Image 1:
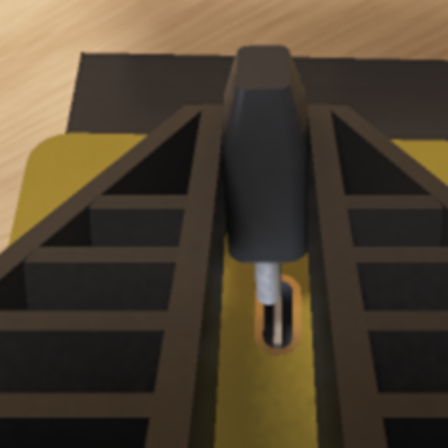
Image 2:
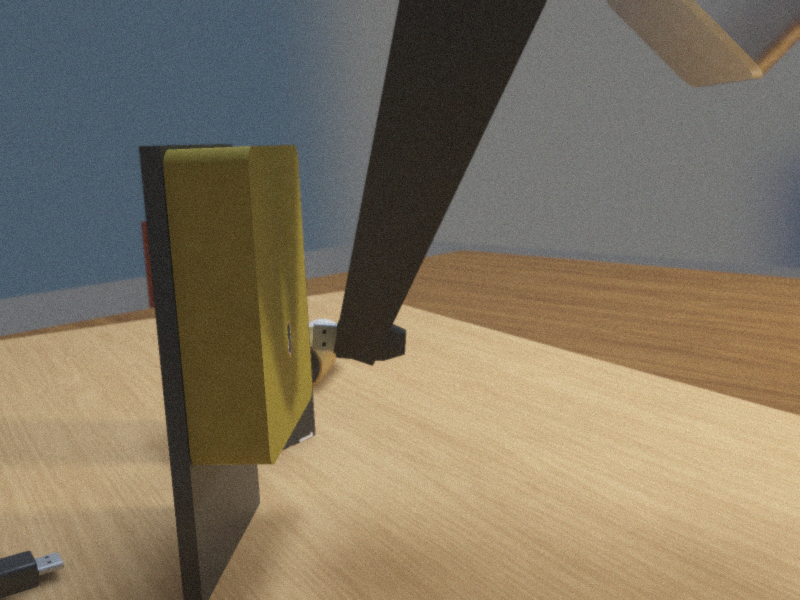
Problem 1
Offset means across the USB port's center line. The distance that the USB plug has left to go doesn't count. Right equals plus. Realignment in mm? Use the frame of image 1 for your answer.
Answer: 1.1 mm

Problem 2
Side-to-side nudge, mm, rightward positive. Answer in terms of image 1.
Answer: 1.1 mm

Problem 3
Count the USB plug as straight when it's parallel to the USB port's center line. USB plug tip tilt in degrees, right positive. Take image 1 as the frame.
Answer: 2

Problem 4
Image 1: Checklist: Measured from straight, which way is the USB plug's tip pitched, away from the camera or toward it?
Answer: The tip is pitched 6° toward the camera.
